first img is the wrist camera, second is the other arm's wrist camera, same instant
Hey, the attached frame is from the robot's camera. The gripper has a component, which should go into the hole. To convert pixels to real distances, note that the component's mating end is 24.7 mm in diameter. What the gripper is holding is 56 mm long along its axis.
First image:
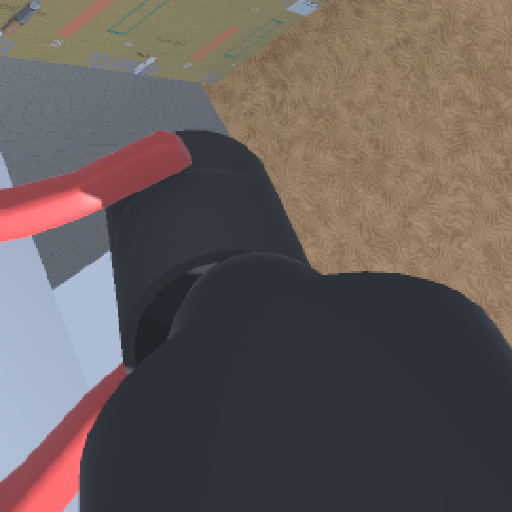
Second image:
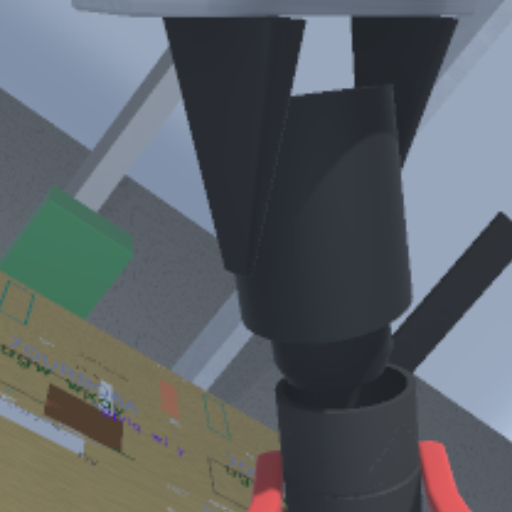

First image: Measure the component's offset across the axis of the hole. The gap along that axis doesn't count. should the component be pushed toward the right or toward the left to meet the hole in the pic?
toward the left
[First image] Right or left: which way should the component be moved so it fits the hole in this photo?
left
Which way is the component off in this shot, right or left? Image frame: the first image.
It's off to the right.
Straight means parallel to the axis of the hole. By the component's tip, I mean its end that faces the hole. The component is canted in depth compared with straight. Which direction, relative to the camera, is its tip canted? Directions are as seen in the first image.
Away from the camera
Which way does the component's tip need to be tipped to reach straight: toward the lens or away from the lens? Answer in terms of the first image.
Toward the lens, by 2°.
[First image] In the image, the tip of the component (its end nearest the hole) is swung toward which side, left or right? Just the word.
right
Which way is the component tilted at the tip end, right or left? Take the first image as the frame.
Right
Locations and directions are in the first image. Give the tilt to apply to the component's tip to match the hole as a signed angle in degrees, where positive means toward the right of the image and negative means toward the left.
-2°
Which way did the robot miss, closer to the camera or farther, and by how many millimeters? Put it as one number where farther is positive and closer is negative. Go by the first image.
-3.0 mm
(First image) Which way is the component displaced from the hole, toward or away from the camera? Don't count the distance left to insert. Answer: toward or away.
toward
